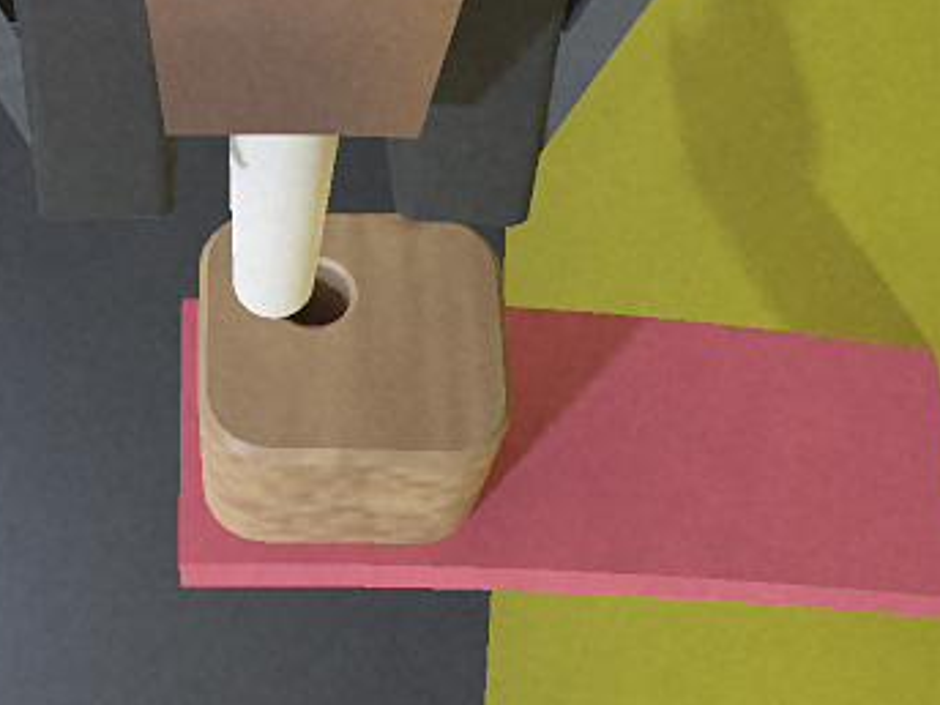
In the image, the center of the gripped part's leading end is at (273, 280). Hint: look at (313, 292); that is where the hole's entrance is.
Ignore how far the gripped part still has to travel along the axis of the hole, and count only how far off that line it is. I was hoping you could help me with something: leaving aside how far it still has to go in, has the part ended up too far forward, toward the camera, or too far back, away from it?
forward
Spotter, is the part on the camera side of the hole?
Yes
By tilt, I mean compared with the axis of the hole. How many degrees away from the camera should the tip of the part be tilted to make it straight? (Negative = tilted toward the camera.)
-14°
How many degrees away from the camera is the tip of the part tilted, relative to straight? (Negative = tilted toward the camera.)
14°
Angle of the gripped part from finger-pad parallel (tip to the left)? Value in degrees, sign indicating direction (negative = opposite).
0
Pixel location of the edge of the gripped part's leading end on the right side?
(313, 284)
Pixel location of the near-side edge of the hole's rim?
(311, 323)
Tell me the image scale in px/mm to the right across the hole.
11.1
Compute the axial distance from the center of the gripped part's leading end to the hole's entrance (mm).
9.8
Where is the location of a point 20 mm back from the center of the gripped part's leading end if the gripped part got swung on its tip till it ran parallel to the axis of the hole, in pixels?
(280, 140)
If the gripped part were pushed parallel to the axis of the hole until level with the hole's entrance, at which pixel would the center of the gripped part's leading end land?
(270, 336)
